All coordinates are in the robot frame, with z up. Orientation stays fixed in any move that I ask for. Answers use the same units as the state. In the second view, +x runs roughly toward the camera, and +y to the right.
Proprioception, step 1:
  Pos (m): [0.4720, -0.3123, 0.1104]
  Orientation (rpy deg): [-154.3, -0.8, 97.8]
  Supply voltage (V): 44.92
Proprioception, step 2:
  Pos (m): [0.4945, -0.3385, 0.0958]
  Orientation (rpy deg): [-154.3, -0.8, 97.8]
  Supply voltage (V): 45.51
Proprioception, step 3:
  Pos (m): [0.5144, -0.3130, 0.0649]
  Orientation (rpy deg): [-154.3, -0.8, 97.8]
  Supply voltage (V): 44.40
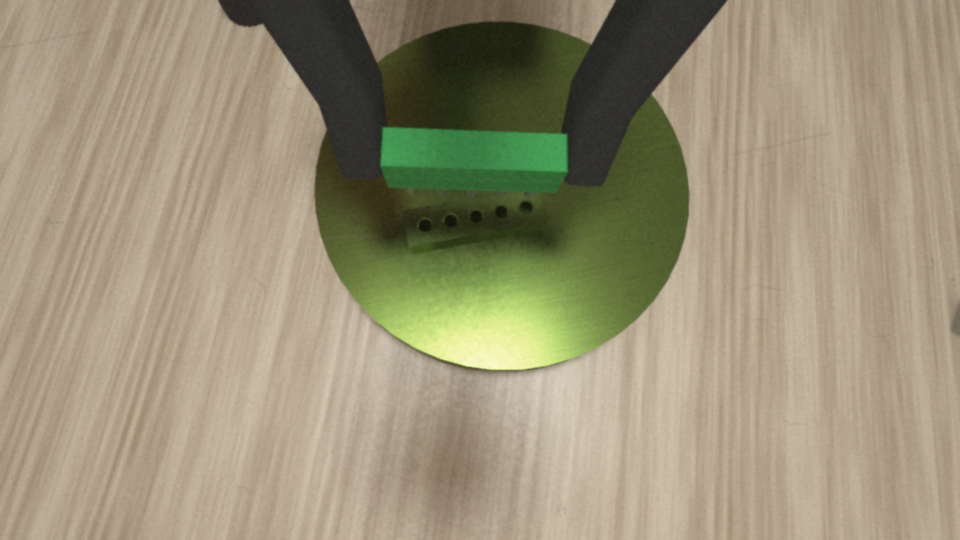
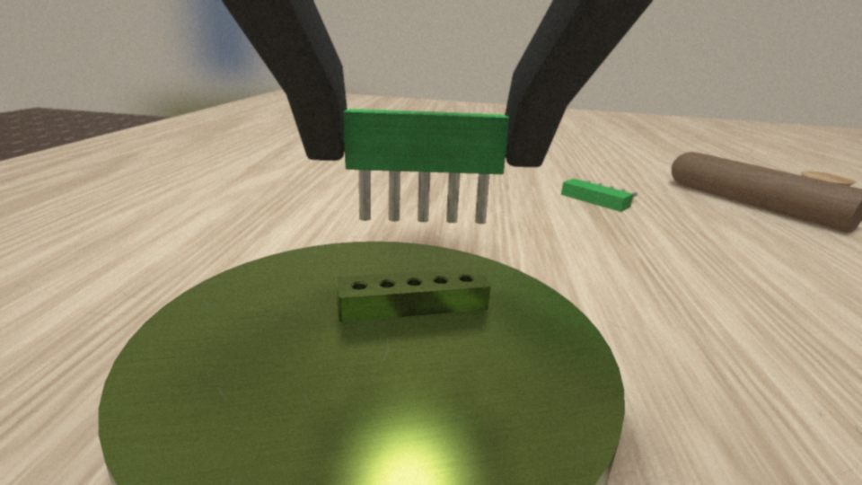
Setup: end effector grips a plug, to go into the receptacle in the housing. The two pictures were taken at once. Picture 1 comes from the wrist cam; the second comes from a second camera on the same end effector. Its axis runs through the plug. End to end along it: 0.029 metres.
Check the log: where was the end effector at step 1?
[0.4720, -0.3123, 0.1104]
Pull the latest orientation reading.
[-154.3, -0.8, 97.8]
